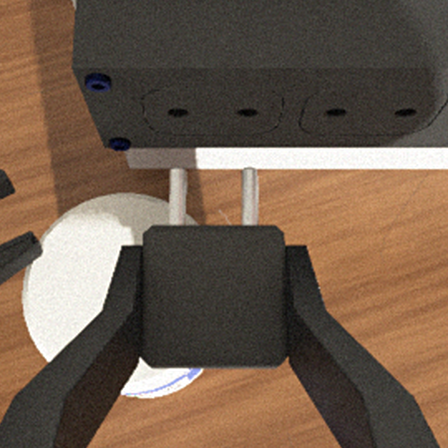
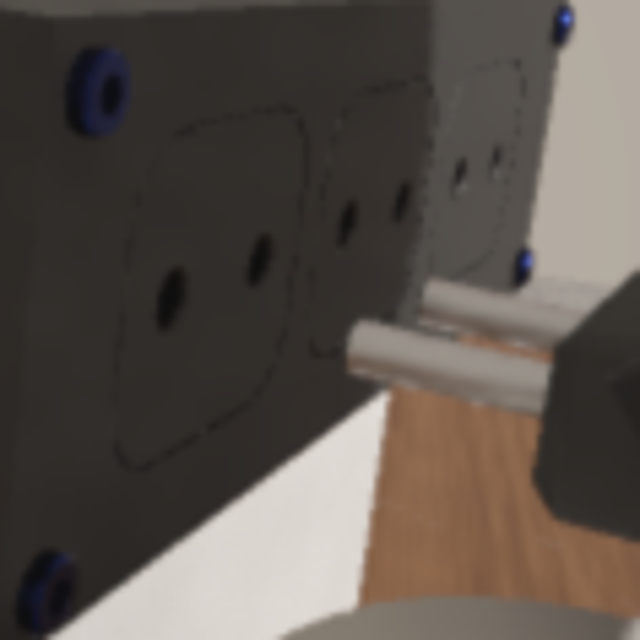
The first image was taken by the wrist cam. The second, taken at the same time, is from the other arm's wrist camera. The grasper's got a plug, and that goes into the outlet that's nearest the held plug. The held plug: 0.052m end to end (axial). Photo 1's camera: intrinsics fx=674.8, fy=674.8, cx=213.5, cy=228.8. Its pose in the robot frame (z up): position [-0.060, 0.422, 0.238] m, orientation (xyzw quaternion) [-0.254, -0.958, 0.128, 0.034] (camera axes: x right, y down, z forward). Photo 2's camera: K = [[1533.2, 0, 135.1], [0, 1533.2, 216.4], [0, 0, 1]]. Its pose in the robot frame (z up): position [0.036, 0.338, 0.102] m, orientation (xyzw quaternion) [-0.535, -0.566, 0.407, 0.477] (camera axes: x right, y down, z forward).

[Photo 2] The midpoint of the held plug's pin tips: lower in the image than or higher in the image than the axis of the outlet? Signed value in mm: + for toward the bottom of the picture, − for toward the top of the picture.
0.2
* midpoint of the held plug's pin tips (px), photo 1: (213, 169)
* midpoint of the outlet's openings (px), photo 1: (212, 113)
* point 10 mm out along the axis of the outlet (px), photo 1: (212, 147)
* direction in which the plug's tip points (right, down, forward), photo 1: [0.00, -0.96, 0.26]
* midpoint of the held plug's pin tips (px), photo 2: (388, 321)
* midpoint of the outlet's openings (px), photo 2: (219, 280)
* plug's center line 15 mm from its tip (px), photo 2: (562, 361)
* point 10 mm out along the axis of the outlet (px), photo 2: (321, 303)
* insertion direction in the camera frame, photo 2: [-0.88, -0.19, 0.44]
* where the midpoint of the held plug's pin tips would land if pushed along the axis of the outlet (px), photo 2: (220, 282)
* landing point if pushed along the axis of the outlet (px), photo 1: (213, 113)
